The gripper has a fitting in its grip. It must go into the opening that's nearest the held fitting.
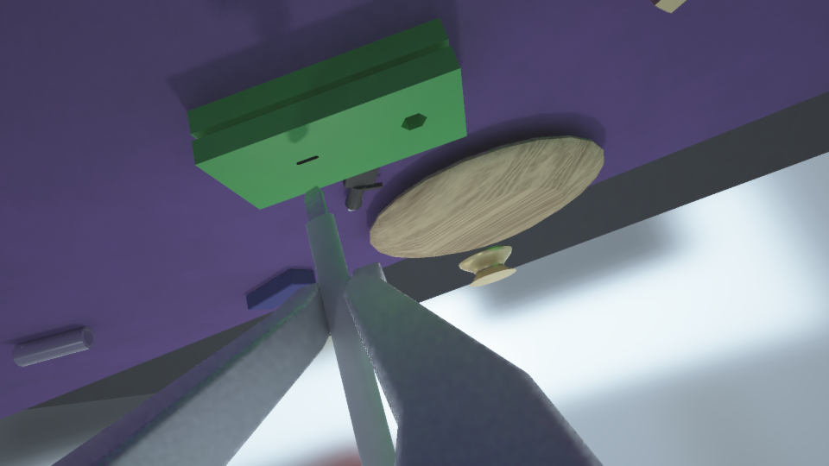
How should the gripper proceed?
Turn the fitting 23 degrees clockwise, as seen from its tail end. Move the fitting 0.7 mm to the right and 2.3 mm away from the viewer. Then slide it straight in.
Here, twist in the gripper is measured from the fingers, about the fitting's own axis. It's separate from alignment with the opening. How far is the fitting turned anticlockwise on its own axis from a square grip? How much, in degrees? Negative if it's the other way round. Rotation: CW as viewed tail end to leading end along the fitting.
23
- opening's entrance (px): [307, 160]
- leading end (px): [311, 189]
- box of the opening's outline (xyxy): [295, 155, 319, 165]
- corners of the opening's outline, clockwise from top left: [295, 162], [317, 155], [319, 157], [298, 165]
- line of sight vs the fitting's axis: 62 degrees
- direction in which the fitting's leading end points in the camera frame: [-0.29, -0.90, 0.32]
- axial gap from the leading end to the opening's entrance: 9.6 mm
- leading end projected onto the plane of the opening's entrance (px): [303, 156]
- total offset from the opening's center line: 2.4 mm
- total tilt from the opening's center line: 0 degrees
